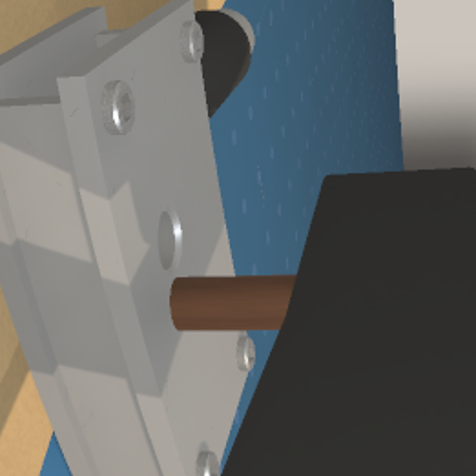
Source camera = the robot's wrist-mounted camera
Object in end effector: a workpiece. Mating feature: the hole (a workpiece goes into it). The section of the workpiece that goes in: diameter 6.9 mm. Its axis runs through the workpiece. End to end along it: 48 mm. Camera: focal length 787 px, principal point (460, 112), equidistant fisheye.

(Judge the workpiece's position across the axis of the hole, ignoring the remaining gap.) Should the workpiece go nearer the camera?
No
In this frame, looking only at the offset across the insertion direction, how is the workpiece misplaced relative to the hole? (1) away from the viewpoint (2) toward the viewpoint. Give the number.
2
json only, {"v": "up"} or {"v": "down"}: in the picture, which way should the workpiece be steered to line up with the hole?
{"v": "up"}
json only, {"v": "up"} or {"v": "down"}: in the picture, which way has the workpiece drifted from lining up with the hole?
{"v": "down"}
